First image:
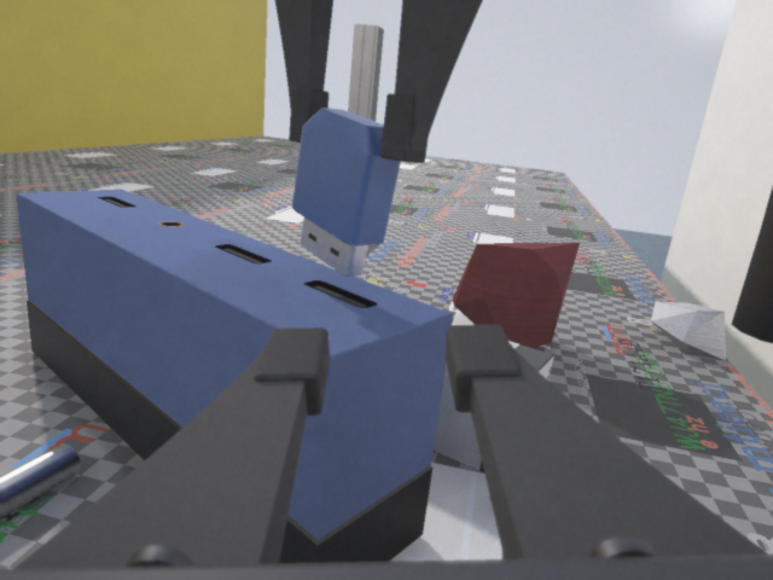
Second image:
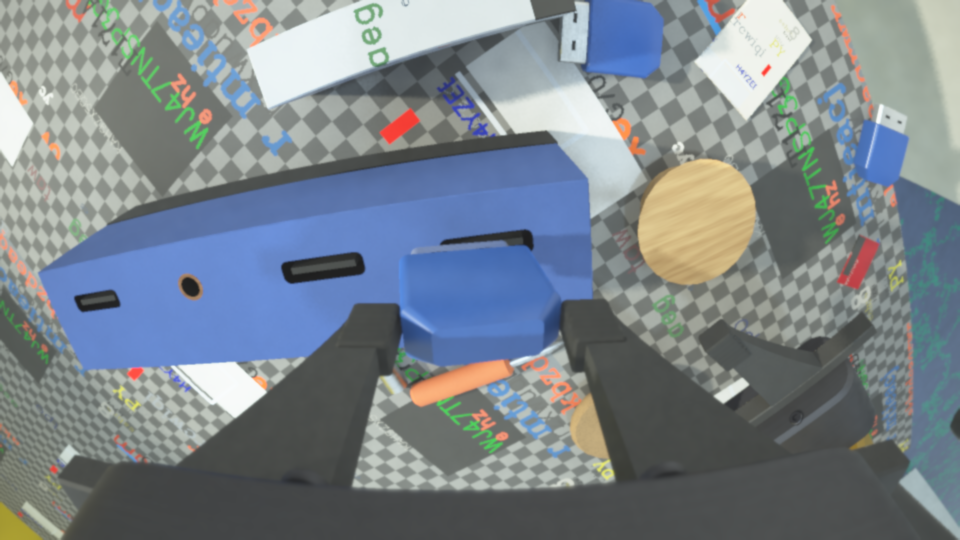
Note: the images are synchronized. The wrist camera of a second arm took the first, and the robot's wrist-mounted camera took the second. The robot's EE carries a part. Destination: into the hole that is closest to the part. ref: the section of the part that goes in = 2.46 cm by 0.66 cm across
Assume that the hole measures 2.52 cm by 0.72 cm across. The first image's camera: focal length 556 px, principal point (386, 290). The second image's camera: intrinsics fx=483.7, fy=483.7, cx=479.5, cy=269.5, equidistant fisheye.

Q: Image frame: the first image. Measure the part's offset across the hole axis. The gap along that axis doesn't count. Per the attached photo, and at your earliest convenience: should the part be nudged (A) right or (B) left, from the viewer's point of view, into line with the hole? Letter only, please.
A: A
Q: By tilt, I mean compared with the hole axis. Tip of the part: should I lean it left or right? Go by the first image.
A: Right.
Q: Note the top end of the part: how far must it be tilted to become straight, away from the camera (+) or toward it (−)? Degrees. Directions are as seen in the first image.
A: 6°
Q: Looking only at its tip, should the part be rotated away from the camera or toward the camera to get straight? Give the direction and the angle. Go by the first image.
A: Toward the camera, 6°
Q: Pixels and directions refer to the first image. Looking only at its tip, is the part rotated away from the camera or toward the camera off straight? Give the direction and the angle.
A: Away from the camera, 6°
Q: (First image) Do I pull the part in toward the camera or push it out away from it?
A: Pull it in toward the camera, 6.2 mm.
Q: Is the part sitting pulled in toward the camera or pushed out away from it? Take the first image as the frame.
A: Pushed out away from the camera, 6.2 mm.
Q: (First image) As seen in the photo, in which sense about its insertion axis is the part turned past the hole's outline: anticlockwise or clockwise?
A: clockwise
